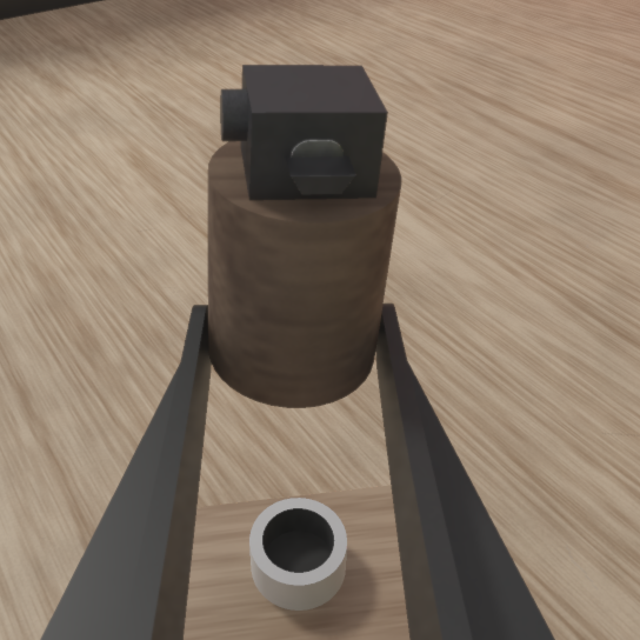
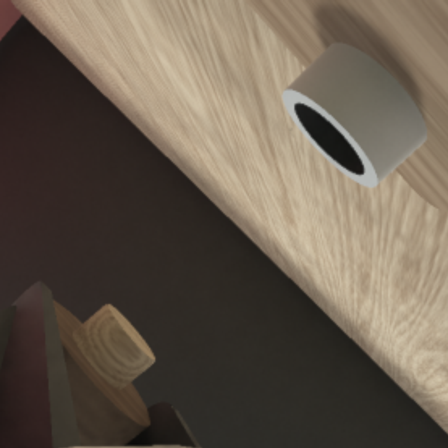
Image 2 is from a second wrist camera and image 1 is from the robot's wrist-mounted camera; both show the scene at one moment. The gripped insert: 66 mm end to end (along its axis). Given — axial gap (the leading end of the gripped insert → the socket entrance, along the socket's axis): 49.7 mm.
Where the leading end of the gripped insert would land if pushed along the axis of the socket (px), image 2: (327, 146)
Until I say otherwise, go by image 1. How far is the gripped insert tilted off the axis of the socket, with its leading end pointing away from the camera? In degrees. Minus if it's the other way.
0
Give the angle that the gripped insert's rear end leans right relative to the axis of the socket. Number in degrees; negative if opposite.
4
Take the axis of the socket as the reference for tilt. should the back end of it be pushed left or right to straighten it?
left
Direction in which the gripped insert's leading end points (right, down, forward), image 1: [-0.05, 0.84, 0.54]
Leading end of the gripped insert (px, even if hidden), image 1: (289, 379)
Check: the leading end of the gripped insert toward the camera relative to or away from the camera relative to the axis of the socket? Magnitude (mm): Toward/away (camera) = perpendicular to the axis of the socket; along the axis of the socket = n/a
Away, 3.5 mm
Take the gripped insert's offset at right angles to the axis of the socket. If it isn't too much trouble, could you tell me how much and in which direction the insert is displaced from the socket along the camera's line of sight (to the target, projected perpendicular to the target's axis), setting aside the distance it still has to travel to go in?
3.5 mm away from the camera
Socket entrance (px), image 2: (328, 139)
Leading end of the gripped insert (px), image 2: (131, 331)
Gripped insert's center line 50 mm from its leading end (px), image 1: (304, 170)
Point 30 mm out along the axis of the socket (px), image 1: (297, 455)
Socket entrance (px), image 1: (298, 539)
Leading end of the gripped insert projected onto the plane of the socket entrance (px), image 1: (291, 526)
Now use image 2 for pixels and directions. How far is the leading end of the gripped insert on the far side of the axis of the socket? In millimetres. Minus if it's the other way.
3.8
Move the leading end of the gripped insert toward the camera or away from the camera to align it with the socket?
Toward
